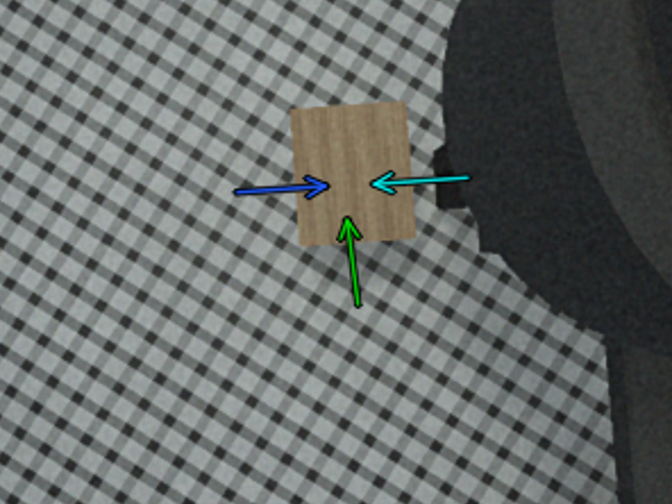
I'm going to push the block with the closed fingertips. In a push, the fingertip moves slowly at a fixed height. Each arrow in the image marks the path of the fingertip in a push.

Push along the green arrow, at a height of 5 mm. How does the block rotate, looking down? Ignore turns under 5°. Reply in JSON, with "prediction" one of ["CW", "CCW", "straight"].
{"prediction": "straight"}
